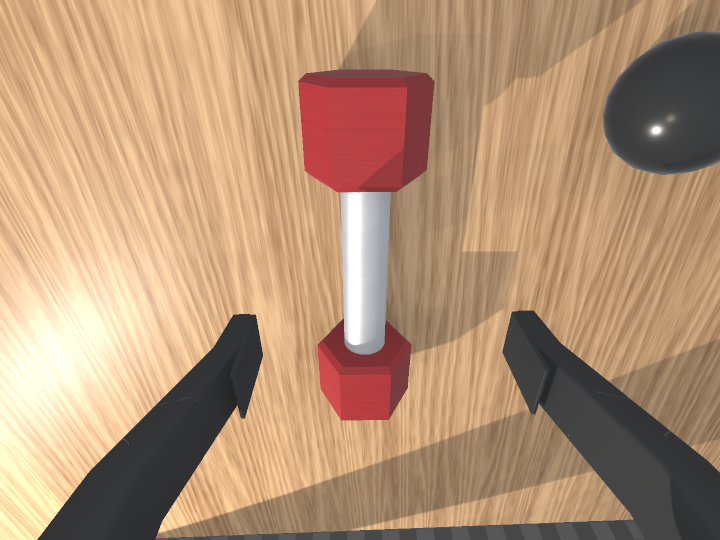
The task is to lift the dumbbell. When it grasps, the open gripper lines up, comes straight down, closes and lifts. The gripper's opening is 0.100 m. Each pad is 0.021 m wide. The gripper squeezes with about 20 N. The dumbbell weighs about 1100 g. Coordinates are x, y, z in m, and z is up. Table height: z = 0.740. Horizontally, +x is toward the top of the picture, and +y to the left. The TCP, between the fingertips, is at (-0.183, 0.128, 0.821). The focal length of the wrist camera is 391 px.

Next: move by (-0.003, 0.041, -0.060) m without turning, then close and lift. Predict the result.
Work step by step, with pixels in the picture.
Open fingertips: (207, 266) and (392, 264)
Their height above the table: 0.021 m
Way in: clear.
The fingers overlap it by 0.016 m from their tips.
Width at the pads: 0.023 m
Once gripped, the pads press on it head-on.
Weight: about 1100 g
Center of mass: (365, 268), 0.001 m horizontally from the middle of where it's gripped
The pads can hold that.
Answer: It's held firmly, and lifts cleanly.
